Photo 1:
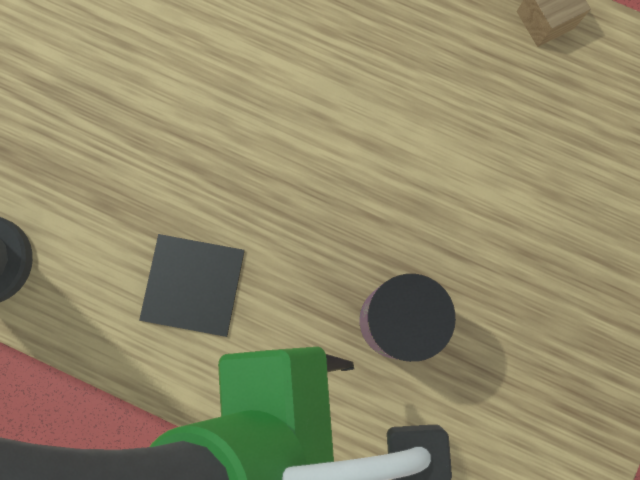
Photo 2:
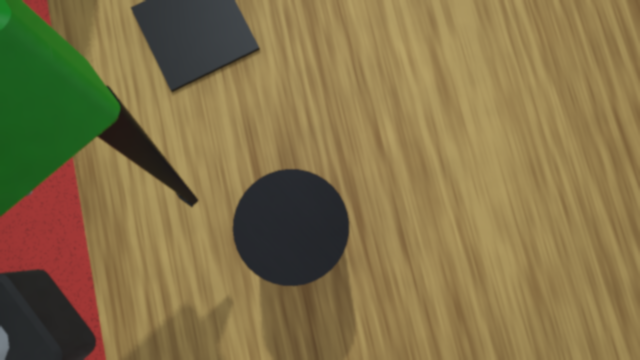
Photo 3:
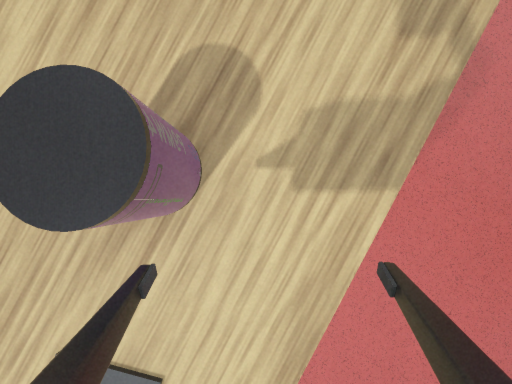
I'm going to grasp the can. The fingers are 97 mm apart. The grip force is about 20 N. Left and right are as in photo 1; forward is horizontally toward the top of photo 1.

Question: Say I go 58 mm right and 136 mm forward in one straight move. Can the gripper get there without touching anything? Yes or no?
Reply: No
